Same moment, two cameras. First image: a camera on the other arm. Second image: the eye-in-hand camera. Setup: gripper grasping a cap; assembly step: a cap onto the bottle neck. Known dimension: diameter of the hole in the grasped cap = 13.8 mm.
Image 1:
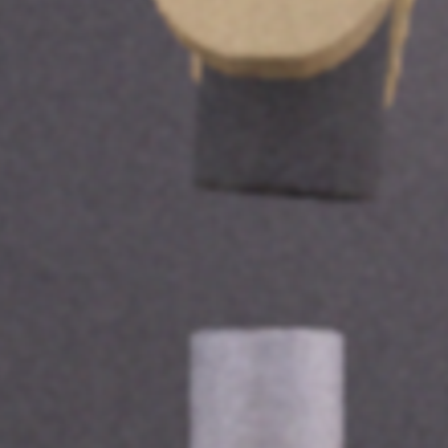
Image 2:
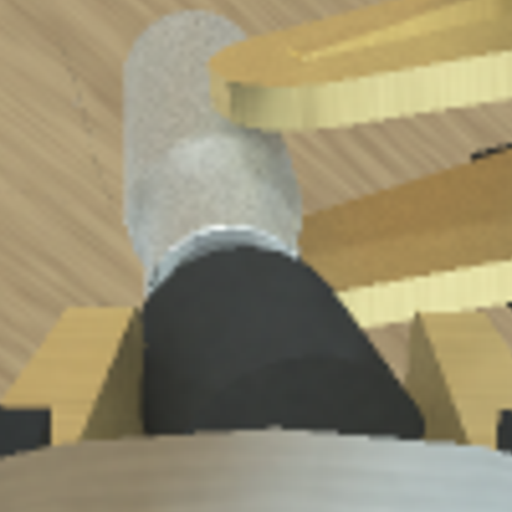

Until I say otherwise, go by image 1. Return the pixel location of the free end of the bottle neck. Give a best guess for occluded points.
(266, 334)
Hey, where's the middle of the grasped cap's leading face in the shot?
(285, 194)
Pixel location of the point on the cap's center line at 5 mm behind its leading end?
(289, 136)
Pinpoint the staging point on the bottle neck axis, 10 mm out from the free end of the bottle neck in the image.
(265, 221)
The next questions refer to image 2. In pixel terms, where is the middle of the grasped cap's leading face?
(239, 351)
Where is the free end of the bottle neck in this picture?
(229, 301)
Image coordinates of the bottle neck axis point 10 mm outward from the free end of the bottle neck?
(238, 357)
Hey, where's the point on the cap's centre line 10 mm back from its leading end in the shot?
(267, 408)
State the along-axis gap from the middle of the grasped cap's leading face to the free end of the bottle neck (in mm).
12
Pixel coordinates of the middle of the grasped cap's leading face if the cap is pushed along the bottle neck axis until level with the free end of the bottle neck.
(228, 281)
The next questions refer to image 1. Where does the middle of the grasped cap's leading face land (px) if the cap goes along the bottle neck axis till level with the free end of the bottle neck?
(285, 334)
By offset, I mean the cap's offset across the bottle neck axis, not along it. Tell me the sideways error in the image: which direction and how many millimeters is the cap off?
Right, 2 mm
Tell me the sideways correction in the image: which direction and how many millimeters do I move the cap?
Left, 2 mm
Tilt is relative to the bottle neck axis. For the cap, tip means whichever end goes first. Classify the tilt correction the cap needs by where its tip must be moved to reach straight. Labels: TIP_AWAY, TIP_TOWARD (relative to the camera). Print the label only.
TIP_TOWARD
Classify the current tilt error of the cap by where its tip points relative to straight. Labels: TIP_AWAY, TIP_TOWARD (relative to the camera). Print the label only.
TIP_AWAY
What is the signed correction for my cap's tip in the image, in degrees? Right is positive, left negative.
4°
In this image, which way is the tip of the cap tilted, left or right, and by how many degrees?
Left, 4 degrees
